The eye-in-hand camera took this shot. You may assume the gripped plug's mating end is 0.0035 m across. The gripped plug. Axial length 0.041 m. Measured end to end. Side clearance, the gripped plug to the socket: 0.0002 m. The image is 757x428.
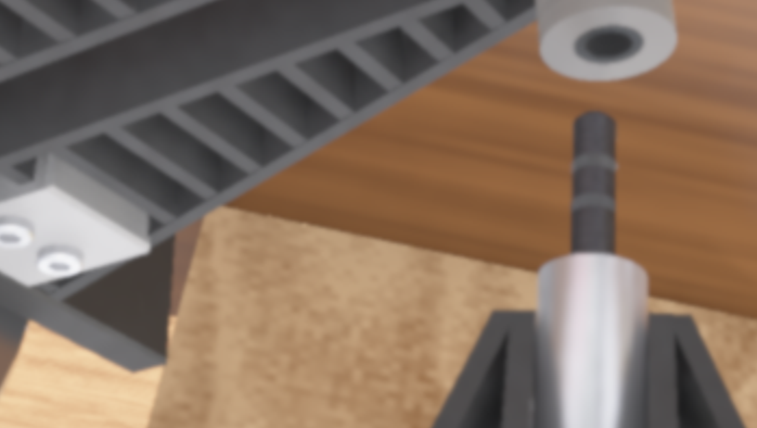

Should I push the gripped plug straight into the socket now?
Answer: No. Swing the gripped plug's rear end 6° right, pivoting on its tip. Move the gripped plug 1.7 mm right and 4.0 mm towards the camera. Then guide it straight in.
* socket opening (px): [608, 44]
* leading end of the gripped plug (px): [594, 118]
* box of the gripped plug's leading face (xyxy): [579, 110, 610, 125]
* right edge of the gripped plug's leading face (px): [610, 118]
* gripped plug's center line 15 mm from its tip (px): [592, 290]
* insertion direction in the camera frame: [-0.07, -0.82, 0.56]
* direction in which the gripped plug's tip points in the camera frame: [0.03, -0.83, 0.56]
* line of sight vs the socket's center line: 58°
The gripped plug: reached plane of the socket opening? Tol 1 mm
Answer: no
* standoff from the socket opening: 4.3 mm
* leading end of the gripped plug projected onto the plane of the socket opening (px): [590, 72]
